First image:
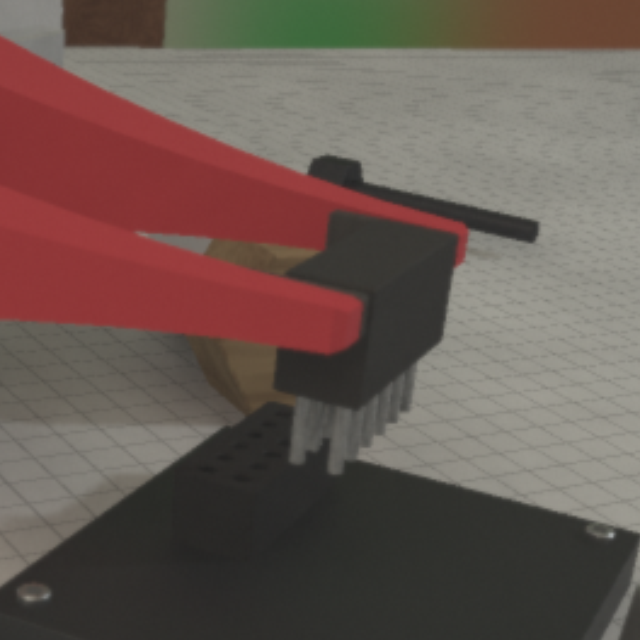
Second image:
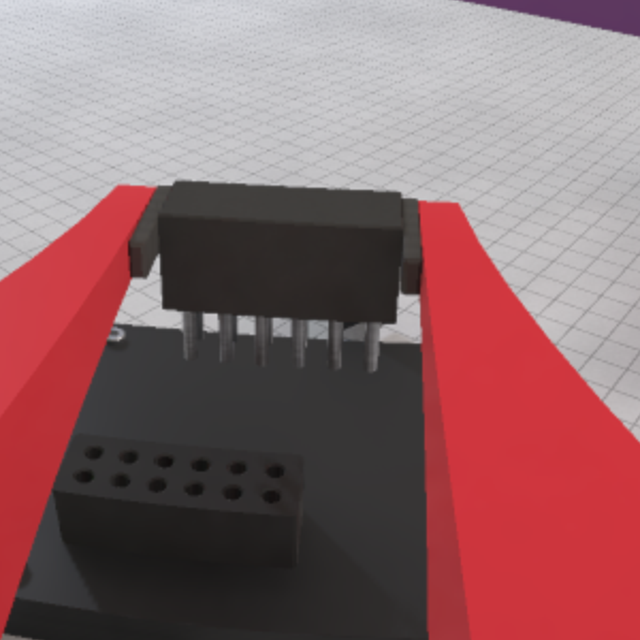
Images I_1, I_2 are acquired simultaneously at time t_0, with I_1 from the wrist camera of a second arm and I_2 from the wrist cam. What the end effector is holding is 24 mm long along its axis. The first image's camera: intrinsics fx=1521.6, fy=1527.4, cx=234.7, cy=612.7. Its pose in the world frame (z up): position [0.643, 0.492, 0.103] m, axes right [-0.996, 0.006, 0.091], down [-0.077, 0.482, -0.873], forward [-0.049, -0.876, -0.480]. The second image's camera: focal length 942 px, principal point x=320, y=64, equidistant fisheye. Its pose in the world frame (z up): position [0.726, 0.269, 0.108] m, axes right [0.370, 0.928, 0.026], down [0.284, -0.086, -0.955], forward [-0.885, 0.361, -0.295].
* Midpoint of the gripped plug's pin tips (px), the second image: x=281, y=353
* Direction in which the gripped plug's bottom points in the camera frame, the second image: [-0.03, 0.96, 0.30]
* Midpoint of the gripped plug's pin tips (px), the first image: x=352, y=434
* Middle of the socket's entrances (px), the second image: x=179, y=474

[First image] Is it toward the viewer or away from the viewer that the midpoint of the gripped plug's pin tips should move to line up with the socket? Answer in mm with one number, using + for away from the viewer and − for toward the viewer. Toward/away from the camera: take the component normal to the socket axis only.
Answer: 17.3

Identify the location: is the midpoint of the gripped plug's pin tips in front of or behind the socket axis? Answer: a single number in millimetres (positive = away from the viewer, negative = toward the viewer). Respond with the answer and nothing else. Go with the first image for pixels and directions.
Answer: -17.3
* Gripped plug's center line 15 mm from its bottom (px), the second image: x=282, y=262
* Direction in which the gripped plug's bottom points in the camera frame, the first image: [-0.09, 0.87, 0.48]

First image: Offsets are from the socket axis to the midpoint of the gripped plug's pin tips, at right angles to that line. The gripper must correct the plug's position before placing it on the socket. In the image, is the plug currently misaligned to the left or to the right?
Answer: To the right

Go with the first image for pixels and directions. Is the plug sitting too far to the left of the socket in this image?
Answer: No
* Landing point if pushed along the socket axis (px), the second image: x=281, y=406
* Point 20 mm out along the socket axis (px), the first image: x=277, y=307
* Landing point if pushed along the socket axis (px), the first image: x=343, y=502

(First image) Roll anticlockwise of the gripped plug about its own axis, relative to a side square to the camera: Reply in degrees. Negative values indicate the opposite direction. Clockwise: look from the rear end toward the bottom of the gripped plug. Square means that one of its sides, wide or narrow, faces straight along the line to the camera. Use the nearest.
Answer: -18
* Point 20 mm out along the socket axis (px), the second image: x=171, y=356
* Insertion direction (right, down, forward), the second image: [-0.03, 0.96, 0.30]
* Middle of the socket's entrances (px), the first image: x=263, y=443
